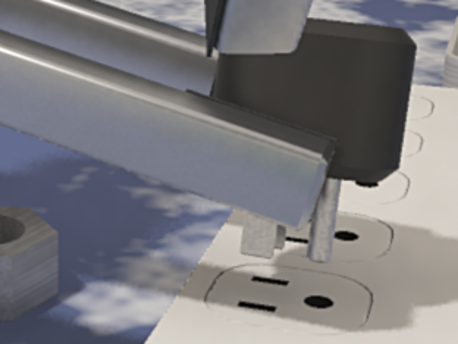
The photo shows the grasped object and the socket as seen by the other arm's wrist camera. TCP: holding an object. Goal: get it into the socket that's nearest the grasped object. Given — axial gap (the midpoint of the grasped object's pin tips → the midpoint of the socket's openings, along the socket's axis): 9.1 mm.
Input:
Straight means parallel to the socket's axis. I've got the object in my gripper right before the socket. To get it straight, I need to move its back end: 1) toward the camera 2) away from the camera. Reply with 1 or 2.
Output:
1
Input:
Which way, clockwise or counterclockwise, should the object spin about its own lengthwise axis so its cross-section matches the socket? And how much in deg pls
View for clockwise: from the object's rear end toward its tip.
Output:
0.0°
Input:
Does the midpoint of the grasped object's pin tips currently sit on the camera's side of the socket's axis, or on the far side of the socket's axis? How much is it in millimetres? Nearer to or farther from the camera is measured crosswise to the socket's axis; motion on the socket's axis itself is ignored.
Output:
Camera's side, 1 mm
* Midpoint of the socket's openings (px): (289,297)
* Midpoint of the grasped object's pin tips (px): (288,256)
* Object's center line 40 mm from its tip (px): (315,52)
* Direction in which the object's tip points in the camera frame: [-0.11, 0.99, 0.12]
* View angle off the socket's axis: 64.9°
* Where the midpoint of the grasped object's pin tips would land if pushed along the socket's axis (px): (285,298)
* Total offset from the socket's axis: 1 mm
